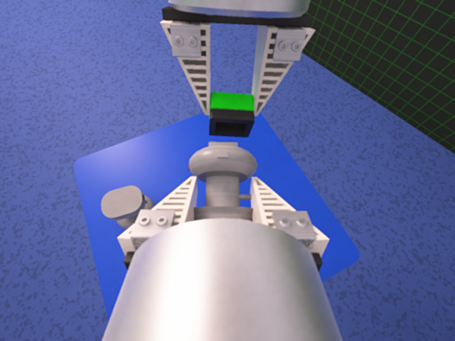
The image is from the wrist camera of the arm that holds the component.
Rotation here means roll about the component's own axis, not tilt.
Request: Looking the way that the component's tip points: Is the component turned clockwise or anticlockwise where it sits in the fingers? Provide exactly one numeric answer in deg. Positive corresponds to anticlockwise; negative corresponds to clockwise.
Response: 0
